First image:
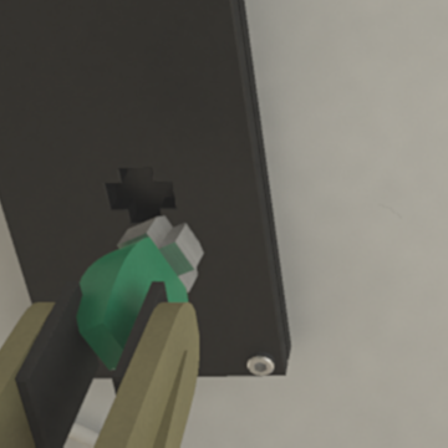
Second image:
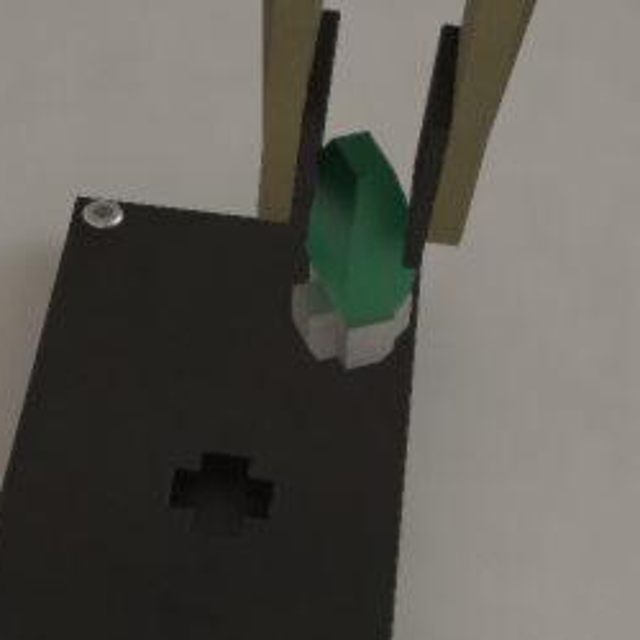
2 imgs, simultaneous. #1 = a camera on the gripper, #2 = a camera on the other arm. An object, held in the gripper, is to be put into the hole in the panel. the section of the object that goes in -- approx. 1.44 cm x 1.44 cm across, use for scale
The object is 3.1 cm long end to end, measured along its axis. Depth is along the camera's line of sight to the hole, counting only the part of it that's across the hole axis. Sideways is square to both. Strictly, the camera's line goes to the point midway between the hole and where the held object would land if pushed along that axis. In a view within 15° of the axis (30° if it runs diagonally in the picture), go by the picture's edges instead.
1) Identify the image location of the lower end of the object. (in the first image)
(169, 242)

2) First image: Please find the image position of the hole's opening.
(140, 196)

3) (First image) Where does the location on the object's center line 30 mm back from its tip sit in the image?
(108, 343)

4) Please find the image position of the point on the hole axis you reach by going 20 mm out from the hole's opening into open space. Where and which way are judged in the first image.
(112, 252)

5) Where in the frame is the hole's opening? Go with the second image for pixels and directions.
(220, 492)

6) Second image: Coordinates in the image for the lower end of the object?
(348, 339)

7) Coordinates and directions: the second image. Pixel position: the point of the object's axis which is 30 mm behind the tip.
(363, 160)

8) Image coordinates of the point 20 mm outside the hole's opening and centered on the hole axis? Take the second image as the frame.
(228, 406)

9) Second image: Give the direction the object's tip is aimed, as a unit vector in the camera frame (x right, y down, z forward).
[0.04, 0.65, 0.76]

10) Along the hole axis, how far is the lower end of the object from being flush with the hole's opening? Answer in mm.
28 mm

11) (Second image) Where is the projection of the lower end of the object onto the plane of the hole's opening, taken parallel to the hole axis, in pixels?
(326, 461)

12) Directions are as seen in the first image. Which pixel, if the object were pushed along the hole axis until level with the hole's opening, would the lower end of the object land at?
(201, 164)

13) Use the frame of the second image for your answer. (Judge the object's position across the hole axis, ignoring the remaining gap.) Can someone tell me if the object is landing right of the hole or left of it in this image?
It's landing right of it.

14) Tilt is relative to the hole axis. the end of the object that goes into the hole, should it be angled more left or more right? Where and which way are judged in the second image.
left

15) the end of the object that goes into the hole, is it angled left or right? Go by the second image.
right

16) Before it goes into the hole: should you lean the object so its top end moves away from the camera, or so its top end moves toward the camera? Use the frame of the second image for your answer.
toward

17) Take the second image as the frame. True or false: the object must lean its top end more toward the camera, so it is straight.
True

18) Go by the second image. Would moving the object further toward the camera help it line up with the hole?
Yes

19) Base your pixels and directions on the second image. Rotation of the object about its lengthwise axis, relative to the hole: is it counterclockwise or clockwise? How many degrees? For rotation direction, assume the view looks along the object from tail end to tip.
counterclockwise, 25 deg

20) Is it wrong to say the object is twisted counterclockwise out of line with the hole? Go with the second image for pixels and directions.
No

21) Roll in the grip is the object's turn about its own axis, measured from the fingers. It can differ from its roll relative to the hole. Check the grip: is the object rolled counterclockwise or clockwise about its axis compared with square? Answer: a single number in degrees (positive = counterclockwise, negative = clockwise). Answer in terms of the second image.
+27
